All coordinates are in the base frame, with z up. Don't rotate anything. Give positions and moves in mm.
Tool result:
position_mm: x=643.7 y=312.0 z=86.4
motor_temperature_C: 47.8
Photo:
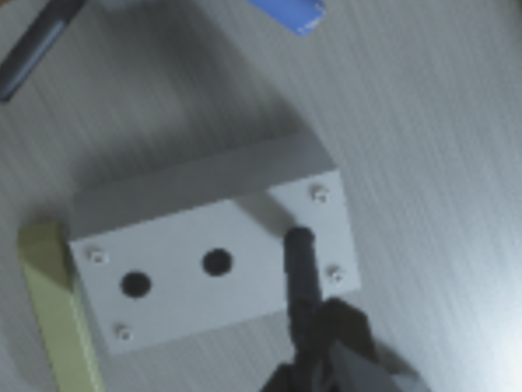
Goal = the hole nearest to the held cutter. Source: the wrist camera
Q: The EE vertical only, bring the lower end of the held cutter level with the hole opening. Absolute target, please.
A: x=643.7 y=312.0 z=84.6

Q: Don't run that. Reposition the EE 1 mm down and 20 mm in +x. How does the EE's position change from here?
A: x=20.0 y=0.0 z=-1.0
